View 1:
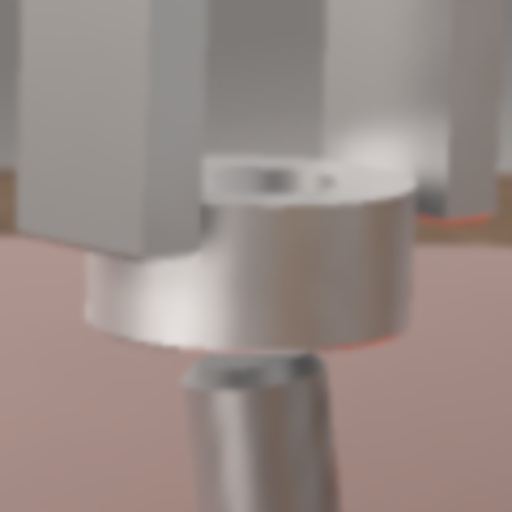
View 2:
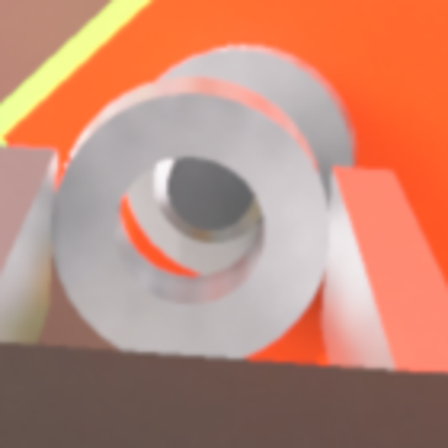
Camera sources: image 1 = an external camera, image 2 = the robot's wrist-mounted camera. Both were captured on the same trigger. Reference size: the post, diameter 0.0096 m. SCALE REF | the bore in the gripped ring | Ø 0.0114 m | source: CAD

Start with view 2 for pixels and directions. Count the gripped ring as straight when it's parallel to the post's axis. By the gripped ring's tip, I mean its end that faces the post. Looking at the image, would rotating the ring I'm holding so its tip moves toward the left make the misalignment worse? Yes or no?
Yes

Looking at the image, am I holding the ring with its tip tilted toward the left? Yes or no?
Yes

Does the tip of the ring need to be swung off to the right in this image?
Yes.

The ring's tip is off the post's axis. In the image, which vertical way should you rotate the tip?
Down

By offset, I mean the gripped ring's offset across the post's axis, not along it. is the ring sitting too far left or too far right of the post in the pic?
too far left

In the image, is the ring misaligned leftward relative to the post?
Yes

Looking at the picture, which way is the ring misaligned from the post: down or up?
Down
